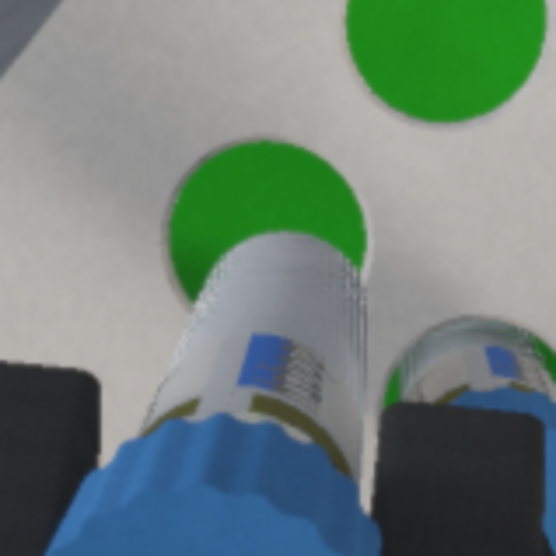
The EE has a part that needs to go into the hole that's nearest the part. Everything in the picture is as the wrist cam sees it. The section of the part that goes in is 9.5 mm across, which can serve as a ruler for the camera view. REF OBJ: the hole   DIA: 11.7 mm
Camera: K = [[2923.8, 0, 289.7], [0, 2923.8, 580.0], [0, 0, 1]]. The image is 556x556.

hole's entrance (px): (266, 242)
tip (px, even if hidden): (285, 315)
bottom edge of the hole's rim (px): (266, 342)
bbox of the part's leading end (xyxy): [208, 237, 362, 391]
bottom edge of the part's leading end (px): (285, 391)
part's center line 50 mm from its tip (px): (233, 524)
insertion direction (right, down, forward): [0.03, -0.21, 0.98]
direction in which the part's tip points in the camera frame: [0.04, -0.25, 0.97]
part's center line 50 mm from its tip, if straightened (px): (249, 473)

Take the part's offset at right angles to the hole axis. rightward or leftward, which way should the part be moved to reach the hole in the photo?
leftward

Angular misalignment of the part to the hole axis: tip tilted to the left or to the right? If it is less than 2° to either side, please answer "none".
none

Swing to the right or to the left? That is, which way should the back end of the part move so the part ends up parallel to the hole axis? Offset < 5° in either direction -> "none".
none

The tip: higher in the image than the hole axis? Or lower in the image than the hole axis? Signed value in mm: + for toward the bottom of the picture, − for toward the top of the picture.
+3

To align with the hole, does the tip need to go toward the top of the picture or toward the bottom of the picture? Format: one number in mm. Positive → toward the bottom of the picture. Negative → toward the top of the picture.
-3

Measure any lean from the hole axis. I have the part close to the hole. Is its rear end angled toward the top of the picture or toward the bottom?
Bottom

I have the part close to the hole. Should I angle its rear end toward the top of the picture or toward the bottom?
Top
